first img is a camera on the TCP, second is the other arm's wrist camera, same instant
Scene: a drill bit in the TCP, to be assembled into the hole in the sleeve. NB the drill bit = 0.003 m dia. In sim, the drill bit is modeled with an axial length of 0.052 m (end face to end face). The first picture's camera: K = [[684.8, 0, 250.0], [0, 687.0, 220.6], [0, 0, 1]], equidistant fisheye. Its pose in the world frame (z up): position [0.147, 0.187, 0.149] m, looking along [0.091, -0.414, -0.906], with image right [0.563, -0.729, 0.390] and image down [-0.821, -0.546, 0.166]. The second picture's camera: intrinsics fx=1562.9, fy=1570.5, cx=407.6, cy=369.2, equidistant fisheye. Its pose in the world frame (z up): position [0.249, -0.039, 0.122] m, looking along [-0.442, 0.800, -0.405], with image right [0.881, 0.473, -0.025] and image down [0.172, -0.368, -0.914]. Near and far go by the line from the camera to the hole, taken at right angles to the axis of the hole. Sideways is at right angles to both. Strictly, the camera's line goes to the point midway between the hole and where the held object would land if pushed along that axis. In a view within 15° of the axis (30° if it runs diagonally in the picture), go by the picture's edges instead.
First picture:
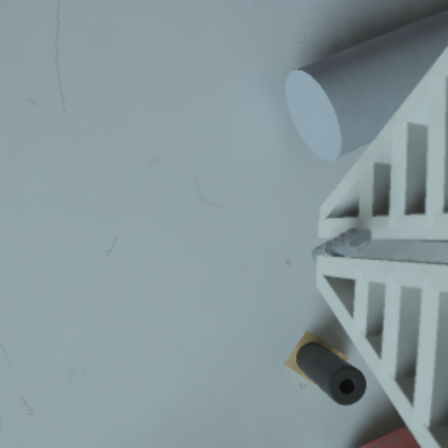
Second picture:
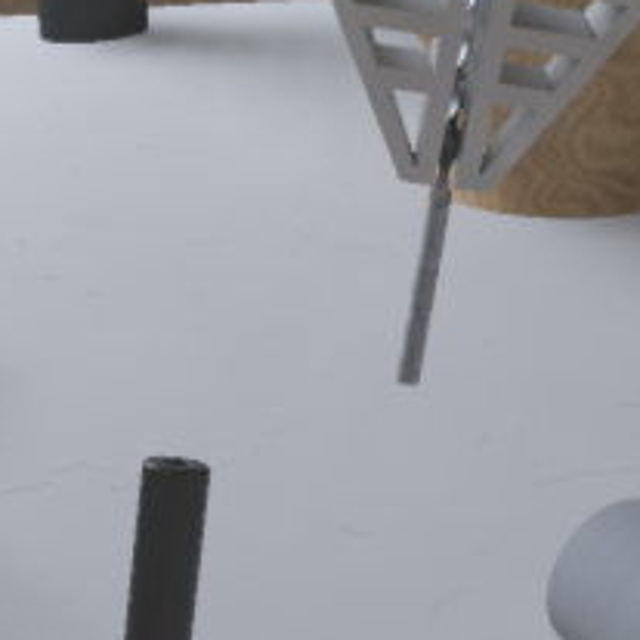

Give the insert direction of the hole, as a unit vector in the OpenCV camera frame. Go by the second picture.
[-0.14, 0.98, 0.11]
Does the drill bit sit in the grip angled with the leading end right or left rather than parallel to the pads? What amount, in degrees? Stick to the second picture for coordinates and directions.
3.0 degrees left
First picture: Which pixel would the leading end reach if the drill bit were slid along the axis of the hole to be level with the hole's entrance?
[306, 253]
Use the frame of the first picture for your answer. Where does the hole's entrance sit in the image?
[347, 386]
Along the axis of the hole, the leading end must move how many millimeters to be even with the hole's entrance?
11.6 mm
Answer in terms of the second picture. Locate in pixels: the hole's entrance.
[177, 462]
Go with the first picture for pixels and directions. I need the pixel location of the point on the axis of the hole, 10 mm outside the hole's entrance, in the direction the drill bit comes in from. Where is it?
[360, 396]
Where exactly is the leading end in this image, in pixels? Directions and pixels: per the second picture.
[406, 385]
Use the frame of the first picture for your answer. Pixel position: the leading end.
[319, 254]
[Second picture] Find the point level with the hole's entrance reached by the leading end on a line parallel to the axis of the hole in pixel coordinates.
[394, 474]
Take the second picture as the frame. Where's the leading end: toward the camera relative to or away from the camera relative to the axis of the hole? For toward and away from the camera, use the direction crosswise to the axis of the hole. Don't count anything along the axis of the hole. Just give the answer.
Away
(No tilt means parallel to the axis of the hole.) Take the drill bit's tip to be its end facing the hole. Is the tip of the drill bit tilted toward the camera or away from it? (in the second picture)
toward
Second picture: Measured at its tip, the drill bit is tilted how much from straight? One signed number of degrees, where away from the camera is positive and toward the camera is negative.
-8.0°
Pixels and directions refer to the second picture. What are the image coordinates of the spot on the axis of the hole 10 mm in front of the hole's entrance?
[186, 381]
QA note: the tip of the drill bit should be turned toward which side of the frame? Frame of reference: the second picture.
Right
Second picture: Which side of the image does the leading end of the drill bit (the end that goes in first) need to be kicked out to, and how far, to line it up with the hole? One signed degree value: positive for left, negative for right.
-2.7°
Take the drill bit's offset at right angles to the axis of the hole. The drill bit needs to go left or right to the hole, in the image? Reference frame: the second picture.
Left
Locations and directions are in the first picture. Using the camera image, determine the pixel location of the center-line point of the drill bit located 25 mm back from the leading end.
[333, 248]
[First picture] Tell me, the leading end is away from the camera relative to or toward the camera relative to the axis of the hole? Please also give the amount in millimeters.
20.7 mm toward
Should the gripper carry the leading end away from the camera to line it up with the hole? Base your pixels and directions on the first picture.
Yes
